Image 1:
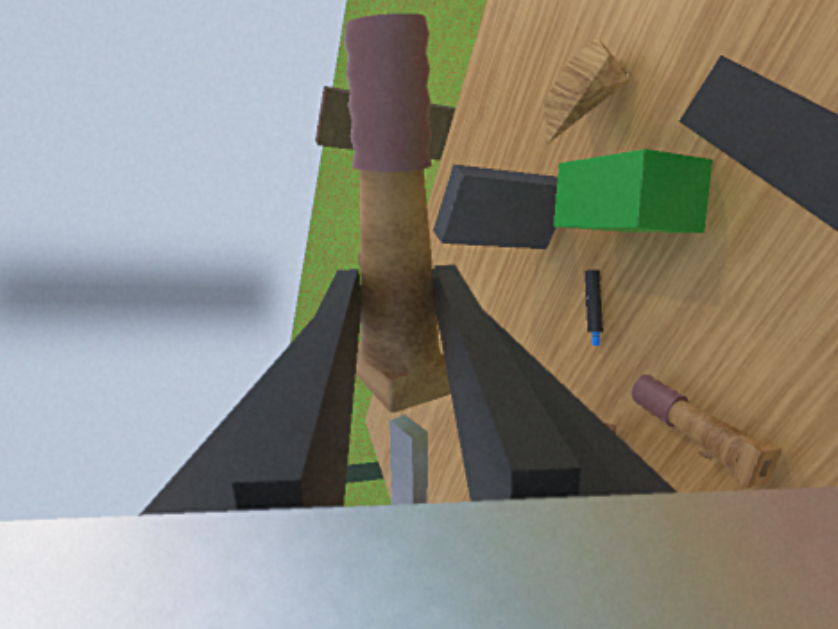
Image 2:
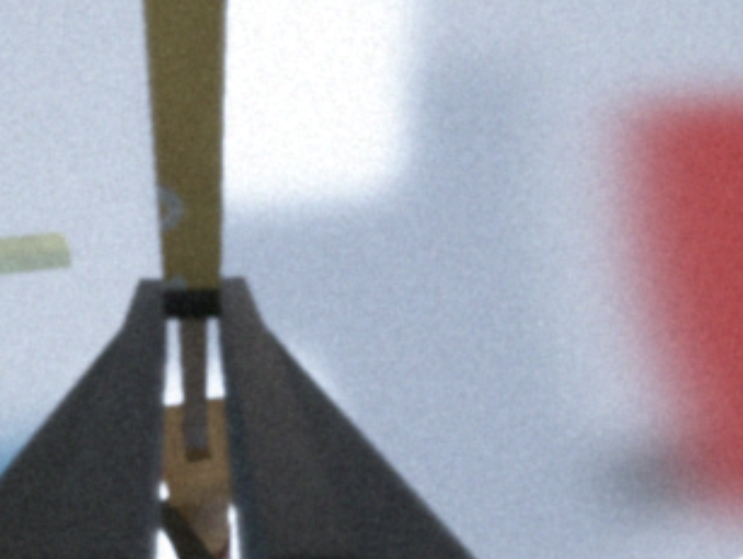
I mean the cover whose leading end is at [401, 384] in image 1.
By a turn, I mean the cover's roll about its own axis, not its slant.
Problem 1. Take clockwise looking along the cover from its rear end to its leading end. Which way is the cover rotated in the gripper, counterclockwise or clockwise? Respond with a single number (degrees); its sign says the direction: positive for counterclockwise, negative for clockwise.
26
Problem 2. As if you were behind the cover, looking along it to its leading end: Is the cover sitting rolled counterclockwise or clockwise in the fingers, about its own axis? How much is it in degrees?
Counterclockwise, 26°
